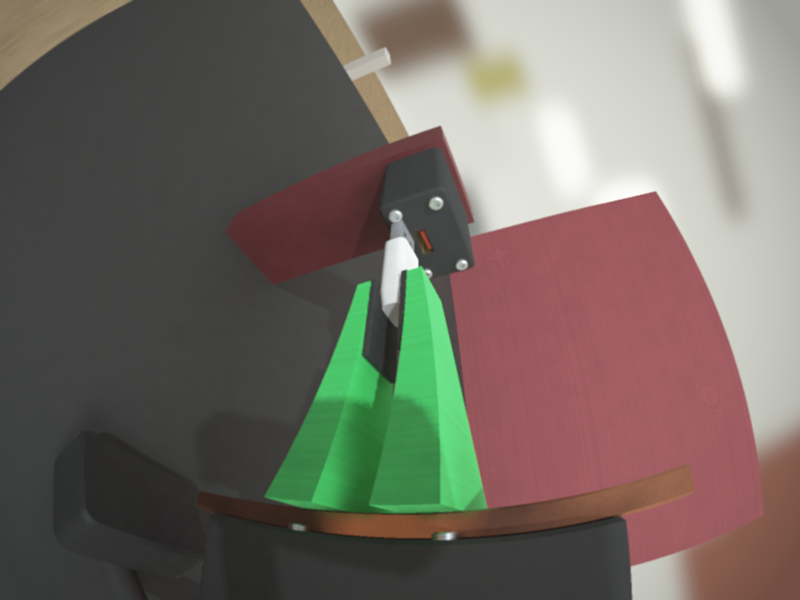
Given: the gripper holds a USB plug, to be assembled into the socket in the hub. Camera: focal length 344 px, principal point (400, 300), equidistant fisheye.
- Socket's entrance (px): (424, 242)
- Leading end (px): (403, 232)
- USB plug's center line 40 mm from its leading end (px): (398, 311)
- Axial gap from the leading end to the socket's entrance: 0.1 mm
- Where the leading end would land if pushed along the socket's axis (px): (403, 232)
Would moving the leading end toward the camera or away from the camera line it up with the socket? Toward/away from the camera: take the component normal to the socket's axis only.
Away
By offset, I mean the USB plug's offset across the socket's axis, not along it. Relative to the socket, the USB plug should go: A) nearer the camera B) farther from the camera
B
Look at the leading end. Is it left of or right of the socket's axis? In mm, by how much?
Left, 8.5 mm
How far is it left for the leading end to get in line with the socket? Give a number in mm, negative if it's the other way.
-8.5
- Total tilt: 0°
